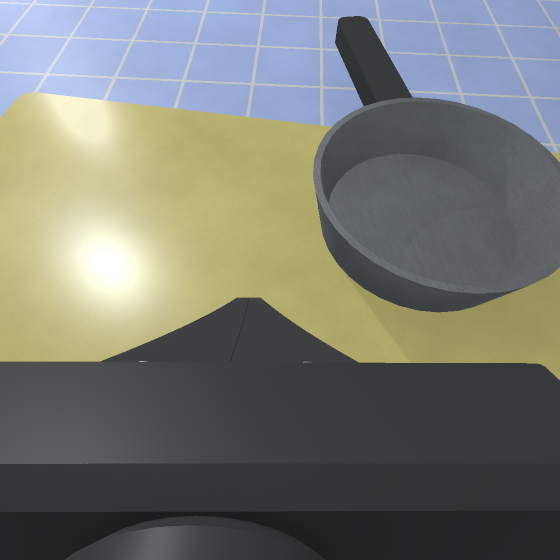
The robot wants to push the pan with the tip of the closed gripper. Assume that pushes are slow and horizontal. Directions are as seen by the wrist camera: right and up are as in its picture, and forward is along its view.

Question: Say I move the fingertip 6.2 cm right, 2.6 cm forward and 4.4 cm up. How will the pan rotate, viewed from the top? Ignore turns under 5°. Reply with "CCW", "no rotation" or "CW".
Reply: no rotation

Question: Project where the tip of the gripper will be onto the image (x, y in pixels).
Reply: [386, 203]

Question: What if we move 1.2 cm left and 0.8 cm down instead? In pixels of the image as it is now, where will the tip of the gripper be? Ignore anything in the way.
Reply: [219, 321]

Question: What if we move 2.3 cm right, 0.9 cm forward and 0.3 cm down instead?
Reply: [305, 307]

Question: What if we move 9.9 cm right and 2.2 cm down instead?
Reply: [498, 356]

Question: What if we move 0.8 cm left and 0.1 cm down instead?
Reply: [229, 302]

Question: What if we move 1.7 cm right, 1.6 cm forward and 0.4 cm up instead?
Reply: [289, 289]

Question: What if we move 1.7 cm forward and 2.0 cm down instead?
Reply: [252, 343]

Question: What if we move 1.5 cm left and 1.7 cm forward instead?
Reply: [219, 299]
